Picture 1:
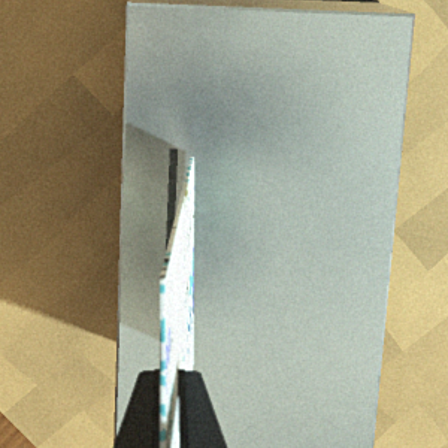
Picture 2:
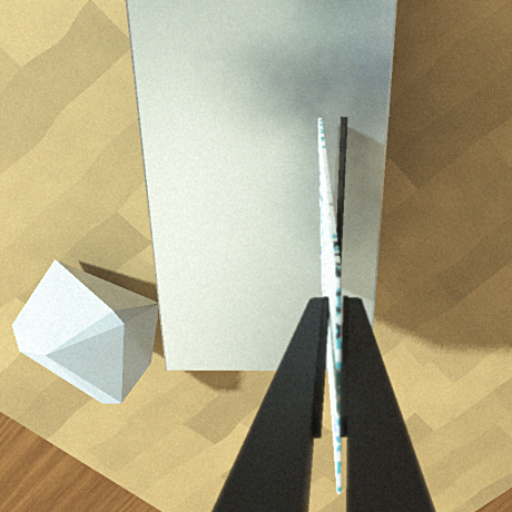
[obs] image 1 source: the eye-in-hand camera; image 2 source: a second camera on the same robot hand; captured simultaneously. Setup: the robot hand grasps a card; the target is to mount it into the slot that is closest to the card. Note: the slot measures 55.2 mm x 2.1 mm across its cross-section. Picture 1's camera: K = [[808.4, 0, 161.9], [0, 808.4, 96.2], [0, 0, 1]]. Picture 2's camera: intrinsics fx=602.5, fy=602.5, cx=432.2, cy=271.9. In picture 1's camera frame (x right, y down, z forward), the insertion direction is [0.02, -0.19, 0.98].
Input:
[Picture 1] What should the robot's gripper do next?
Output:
Swing the card's back end 4 degrees right and 3 degrees away from the camera, pivoting on its tip. Twist it 2 degrees clockwise, as seen from its back end. Shift the card 5.7 mm left and 1.1 mm towards the camera. Then guide it straight in.
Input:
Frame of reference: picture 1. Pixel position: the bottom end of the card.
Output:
[191, 261]
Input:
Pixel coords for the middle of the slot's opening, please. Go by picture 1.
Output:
[169, 252]
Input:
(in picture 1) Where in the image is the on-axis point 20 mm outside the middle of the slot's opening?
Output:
[168, 285]
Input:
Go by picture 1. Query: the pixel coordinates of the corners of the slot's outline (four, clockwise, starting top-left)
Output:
[169, 149], [177, 150], [169, 350], [161, 350]
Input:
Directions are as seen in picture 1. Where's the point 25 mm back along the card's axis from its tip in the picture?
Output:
[186, 298]
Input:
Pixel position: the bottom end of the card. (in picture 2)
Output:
[321, 205]
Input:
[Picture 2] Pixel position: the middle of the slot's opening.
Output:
[340, 205]
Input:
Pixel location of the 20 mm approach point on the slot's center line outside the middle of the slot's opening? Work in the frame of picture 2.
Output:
[340, 230]
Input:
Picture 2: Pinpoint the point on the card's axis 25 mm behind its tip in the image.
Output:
[325, 243]
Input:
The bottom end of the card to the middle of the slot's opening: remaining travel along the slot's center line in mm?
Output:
3.0 mm
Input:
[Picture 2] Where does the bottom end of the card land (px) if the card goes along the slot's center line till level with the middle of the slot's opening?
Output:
[322, 202]
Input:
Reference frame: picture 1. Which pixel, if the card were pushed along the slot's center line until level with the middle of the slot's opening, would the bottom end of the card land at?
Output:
[191, 256]
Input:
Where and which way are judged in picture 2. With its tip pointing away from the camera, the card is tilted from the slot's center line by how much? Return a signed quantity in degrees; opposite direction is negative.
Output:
-3
